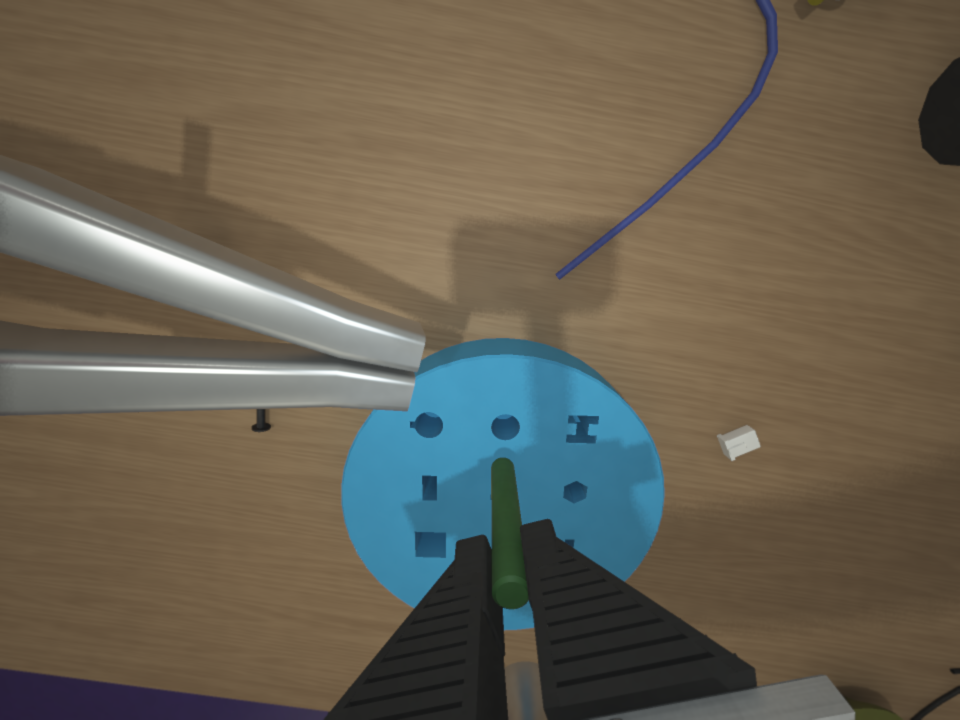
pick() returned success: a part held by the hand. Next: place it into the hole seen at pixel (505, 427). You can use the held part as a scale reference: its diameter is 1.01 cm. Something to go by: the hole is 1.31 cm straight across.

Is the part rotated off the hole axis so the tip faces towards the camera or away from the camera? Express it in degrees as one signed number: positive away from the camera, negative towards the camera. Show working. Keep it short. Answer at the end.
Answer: If it were straight, the part would be seen about 32° from end-on
It's seen about 26° from end-on
Its back end leans 32 - 26 = 6° towards the camera, so its tip points away from the camera
Answer: 6
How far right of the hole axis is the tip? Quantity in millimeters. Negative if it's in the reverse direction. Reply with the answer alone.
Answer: -3.0
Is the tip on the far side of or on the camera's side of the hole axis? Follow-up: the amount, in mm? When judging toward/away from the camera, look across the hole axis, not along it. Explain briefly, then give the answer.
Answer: Tip at (502, 467), hole at (505, 427)
Gap along the axis ≈ 11.9 mm
Pushed straight in, it lands at (501, 452)
Its miss has a component of 25.0 px away from the camera
Scale that way ≈ 1.95 px/mm
Offset = 25.0 / 1.95 = 12.8 mm
Answer: 12.8 mm to the far side
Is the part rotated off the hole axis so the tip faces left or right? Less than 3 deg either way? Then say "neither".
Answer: neither
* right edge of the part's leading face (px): (511, 466)
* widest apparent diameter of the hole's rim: 29 px
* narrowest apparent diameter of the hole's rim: 26 px
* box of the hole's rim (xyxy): [491, 414, 519, 440]
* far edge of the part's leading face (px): (503, 475)
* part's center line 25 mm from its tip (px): (504, 498)
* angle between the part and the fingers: 8 deg
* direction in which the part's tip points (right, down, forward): [0.03, -0.19, 0.98]
